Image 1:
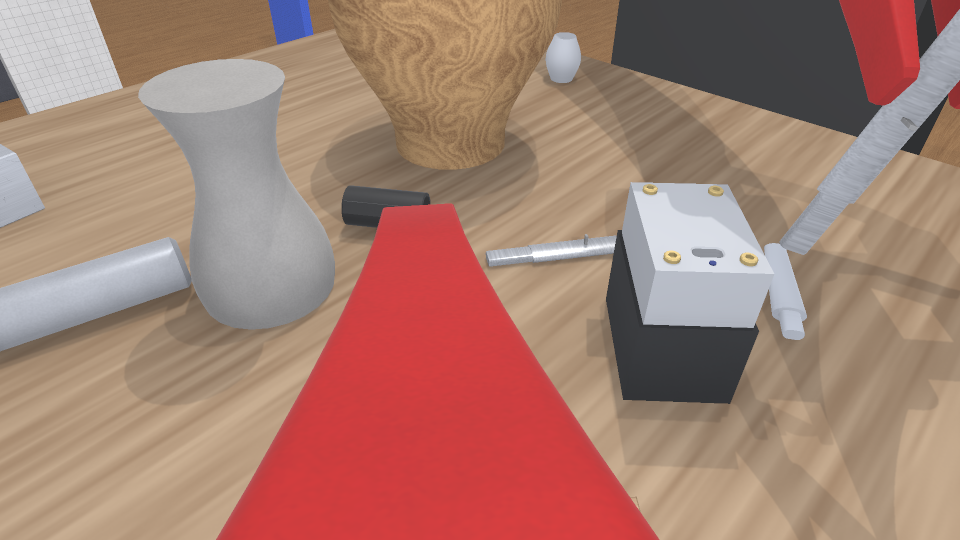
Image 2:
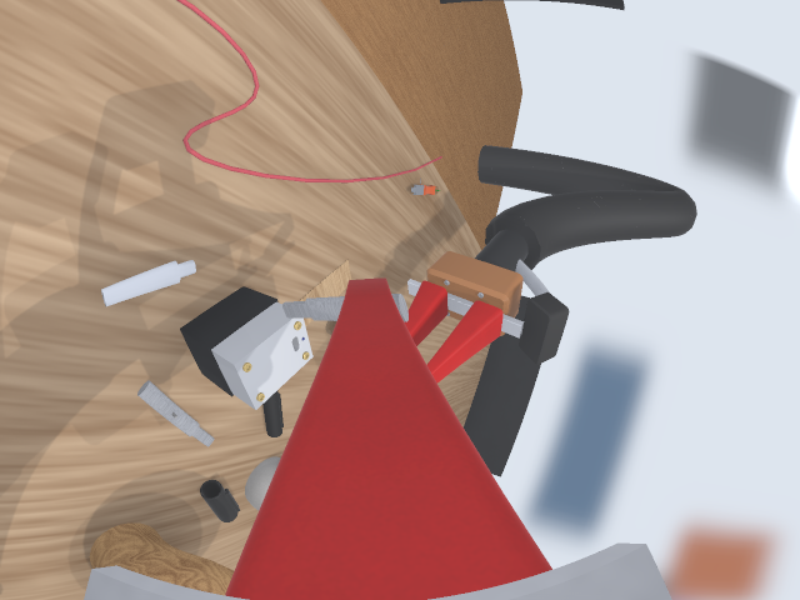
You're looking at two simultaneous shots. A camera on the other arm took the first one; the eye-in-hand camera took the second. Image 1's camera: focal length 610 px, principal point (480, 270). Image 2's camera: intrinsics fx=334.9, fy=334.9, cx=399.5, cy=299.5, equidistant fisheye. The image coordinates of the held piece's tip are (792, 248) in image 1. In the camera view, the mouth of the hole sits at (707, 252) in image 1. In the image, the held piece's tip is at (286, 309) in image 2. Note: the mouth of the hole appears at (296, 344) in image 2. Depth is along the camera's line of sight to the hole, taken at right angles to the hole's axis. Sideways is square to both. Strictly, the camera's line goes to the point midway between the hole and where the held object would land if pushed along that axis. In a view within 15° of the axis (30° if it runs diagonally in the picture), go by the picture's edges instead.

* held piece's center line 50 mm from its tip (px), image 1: (923, 89)
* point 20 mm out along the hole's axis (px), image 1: (725, 192)
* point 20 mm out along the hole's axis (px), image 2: (324, 356)
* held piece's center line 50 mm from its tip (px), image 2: (363, 308)
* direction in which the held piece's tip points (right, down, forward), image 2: [-0.83, 0.03, 0.56]
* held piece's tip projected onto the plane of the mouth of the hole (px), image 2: (284, 309)
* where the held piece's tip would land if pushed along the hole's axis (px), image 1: (790, 251)
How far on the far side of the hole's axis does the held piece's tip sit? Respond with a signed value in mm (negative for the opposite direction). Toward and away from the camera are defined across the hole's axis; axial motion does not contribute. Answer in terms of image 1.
+12
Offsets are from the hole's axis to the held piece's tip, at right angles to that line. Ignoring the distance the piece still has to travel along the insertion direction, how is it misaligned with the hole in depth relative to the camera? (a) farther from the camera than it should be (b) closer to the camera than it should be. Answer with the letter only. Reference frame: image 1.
a
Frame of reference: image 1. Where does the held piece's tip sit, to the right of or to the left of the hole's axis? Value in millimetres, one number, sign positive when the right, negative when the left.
+21
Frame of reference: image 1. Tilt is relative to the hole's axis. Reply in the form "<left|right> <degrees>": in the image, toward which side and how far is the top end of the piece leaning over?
right 16.1
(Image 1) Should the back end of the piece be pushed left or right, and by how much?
Left, 16.1°
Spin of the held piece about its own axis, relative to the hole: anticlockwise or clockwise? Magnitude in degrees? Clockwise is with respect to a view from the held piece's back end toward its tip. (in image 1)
clockwise, 3.7°
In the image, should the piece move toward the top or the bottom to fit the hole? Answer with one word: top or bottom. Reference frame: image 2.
bottom
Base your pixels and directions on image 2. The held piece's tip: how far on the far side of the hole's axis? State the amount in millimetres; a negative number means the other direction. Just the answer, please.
-19
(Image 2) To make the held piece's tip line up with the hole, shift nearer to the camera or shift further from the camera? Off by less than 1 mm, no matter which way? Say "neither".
further
